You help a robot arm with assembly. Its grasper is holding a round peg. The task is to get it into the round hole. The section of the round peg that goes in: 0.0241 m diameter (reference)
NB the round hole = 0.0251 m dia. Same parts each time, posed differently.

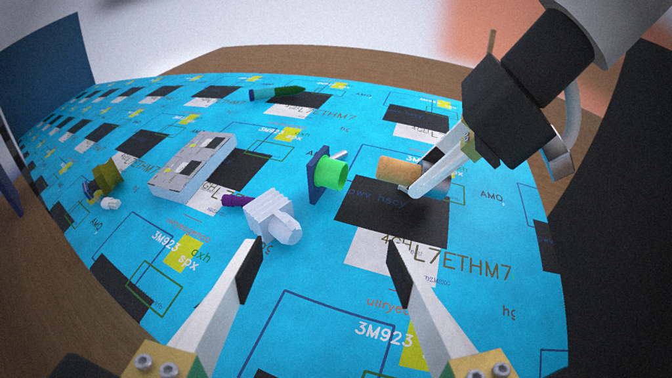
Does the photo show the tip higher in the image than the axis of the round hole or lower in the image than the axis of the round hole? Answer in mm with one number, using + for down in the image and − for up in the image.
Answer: -18.4

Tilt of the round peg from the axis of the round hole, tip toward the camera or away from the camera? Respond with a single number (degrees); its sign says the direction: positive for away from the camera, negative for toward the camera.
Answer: -14

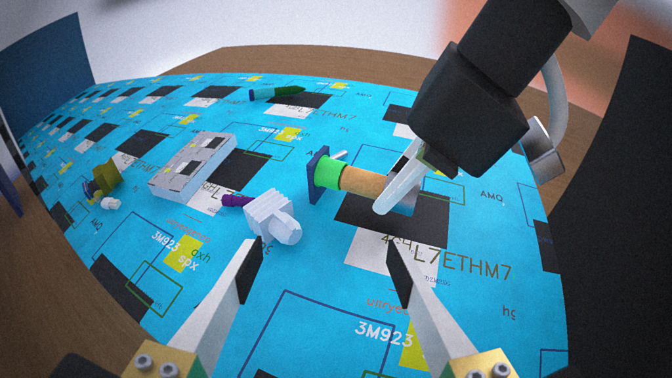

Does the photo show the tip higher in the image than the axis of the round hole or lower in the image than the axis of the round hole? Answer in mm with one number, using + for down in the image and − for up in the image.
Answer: 0.0

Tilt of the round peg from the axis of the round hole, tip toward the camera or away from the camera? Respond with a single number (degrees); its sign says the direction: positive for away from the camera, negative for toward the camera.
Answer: 0

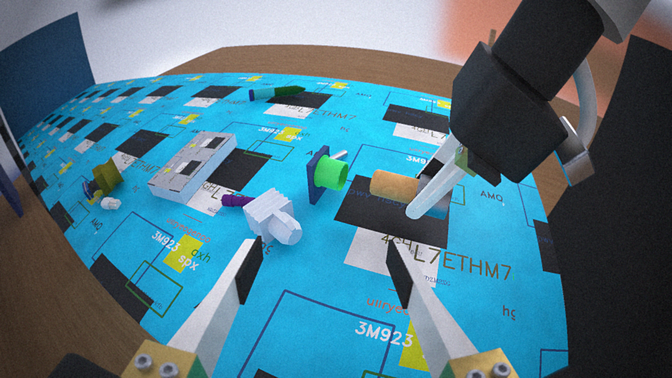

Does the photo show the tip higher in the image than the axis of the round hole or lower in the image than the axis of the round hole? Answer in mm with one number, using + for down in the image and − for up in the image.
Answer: -3.7

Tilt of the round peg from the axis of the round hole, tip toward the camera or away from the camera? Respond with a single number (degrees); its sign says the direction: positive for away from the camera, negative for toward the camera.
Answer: 2

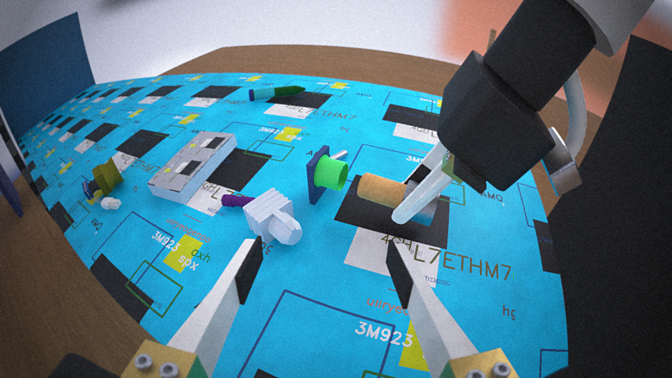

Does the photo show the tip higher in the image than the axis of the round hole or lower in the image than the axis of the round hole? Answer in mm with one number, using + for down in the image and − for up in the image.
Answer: 1.7

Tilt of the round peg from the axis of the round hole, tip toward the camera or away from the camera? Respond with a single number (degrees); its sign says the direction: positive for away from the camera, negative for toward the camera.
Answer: 0

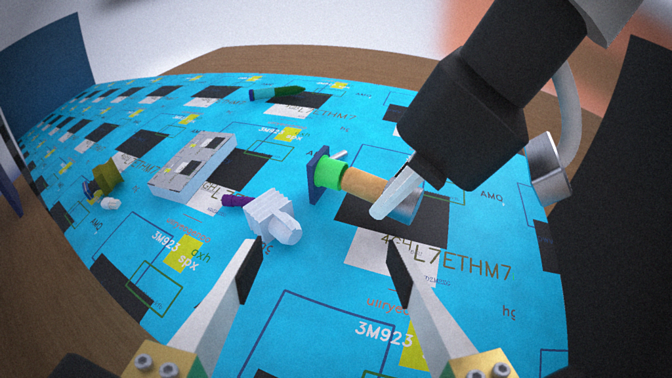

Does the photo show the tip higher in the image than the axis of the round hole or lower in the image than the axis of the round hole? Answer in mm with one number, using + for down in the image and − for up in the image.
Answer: 0.1

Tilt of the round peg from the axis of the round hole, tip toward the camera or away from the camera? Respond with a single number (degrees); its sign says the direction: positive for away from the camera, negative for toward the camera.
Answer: 6

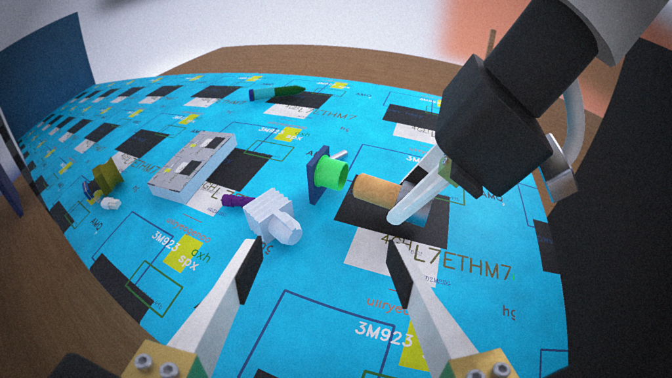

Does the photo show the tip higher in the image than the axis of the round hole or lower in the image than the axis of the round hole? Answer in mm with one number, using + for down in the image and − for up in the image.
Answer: 3.3

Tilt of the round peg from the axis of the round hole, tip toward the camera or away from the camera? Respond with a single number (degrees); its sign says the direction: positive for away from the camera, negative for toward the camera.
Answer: 2

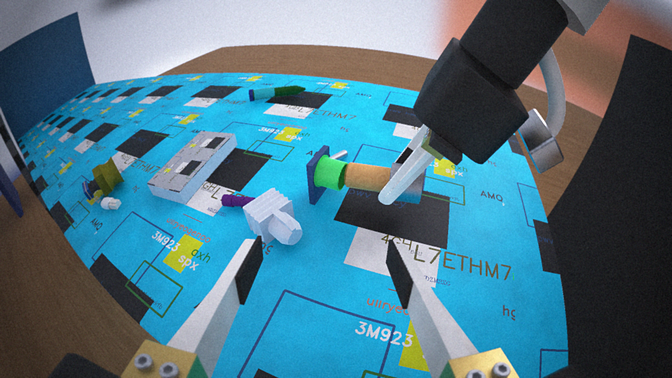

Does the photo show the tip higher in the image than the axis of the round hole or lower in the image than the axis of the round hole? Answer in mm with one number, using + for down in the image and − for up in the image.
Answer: -3.3

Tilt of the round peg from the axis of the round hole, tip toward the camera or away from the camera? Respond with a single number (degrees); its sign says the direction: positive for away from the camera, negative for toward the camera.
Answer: -4

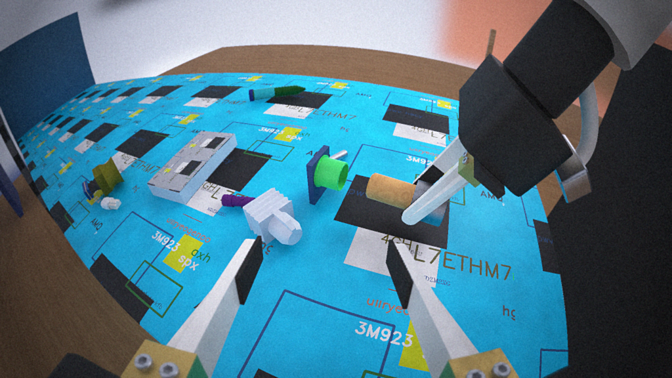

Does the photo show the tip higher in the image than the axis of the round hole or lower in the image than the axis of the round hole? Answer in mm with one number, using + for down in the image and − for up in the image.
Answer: 0.0

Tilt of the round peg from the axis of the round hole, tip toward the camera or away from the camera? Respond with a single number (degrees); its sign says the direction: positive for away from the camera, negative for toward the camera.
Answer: 1
